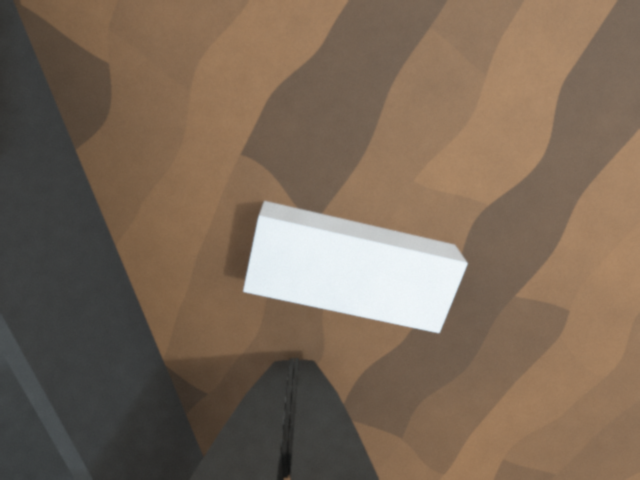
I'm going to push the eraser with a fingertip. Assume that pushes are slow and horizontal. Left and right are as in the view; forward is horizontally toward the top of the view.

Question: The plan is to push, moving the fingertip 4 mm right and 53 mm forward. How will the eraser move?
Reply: It slides, and turns clockwise by about 50° (seen from above).
